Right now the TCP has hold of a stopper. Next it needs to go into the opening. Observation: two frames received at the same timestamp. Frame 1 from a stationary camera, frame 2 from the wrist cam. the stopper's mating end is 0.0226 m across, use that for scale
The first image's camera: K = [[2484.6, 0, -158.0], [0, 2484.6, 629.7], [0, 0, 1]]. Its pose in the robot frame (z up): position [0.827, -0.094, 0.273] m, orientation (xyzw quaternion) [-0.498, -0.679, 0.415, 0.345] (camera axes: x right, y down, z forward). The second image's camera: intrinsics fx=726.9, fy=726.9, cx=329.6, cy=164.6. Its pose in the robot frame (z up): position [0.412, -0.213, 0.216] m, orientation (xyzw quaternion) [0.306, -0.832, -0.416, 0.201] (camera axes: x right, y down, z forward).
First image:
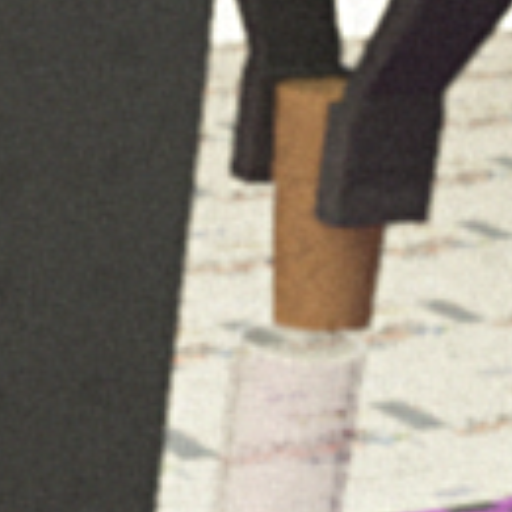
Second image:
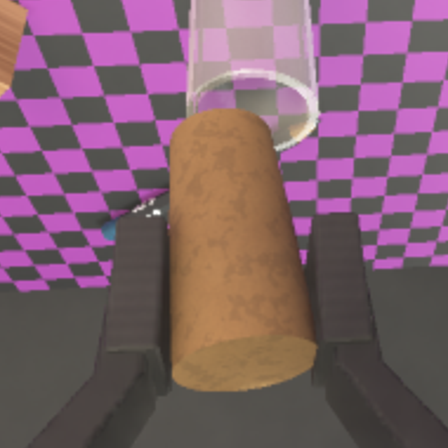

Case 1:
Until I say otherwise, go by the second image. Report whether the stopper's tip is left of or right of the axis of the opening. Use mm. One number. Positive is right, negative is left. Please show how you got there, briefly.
Tip at (221, 140), opening at (253, 116)
Gap along the axis ≈ 5.9 mm
Pushed straight in, it lands at (221, 116)
Its miss has a component of 31.7 px left
Scale that way ≈ 5.01 px/mm
Offset = 31.7 / 5.01 = 6.3 mm
Final answer: -6.3
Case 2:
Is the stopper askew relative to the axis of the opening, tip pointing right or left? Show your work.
Tip at (221, 140)
30 mm back along its center line: (237, 277)
If it were straight, that would be at (220, 278)
The difference has a component of 17.0 px right
At about 5.84 px/mm, that's 17.0 / 5.84 = 2.9 mm
Its tail end leans asin(2.9 / 30) = 6° that way, so its tip points left
Final answer: left
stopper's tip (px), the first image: (321, 322)
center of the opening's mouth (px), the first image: (299, 341)
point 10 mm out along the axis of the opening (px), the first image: (306, 293)
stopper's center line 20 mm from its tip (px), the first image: (330, 221)
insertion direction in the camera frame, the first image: [-0.05, 0.91, 0.42]
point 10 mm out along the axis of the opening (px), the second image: (254, 156)
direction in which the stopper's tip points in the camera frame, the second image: [-0.18, -0.81, 0.56]
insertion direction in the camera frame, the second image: [-0.08, -0.82, 0.57]
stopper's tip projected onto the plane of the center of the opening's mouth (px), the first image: (317, 350)
